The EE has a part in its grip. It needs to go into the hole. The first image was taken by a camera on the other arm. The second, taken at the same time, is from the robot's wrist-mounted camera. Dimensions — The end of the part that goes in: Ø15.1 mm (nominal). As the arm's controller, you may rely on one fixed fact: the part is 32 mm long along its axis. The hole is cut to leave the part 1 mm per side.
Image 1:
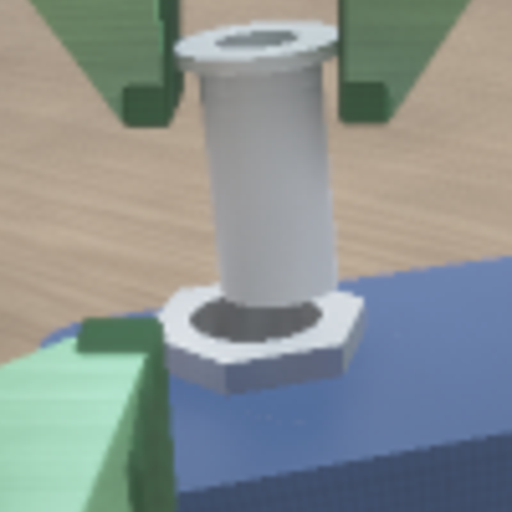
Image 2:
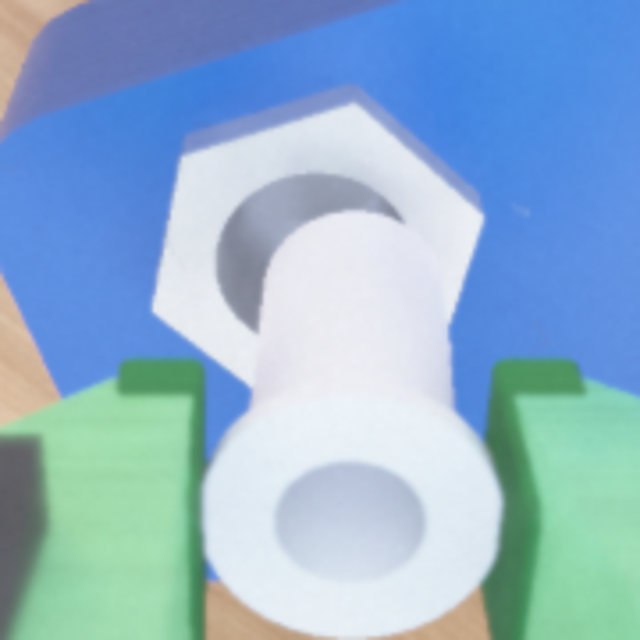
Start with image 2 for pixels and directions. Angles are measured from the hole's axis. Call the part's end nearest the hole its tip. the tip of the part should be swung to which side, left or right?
left
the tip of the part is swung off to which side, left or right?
right
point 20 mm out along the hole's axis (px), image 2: (316, 390)
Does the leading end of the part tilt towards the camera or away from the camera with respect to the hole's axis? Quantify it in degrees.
away, 0.7°
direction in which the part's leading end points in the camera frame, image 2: [0.07, -0.59, 0.80]
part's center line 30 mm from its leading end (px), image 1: (258, 56)
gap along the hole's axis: 4.3 mm
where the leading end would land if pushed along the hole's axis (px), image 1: (281, 316)
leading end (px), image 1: (279, 285)
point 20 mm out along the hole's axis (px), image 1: (247, 168)
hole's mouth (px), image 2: (314, 265)
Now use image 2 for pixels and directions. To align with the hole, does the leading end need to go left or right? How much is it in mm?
left, 3.3 mm
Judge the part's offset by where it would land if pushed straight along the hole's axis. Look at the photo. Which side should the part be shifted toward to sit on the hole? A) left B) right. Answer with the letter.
A
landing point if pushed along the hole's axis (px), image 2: (352, 269)
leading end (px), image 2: (353, 294)
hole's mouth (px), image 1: (255, 316)
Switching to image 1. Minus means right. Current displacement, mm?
-3.3 mm
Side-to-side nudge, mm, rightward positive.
-3.3 mm
